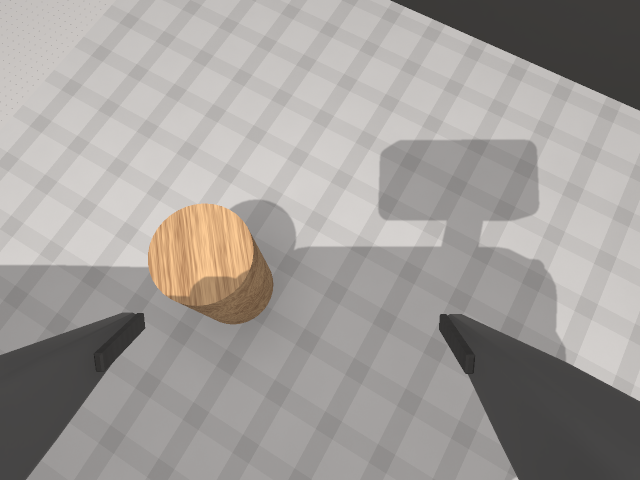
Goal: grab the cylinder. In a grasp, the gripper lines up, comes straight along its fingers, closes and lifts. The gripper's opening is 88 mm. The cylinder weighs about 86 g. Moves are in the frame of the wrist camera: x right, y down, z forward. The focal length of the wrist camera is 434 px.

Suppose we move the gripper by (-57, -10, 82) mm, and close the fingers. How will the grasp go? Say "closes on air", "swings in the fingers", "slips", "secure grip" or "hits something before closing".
secure grip

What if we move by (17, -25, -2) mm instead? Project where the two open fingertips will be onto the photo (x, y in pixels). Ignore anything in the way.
(199, 235) and (498, 236)

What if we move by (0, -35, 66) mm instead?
(204, 216) and (398, 216)

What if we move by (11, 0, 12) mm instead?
(192, 314) and (462, 315)

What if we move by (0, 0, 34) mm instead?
(181, 303) and (413, 304)

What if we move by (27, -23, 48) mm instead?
(259, 242) and (473, 243)
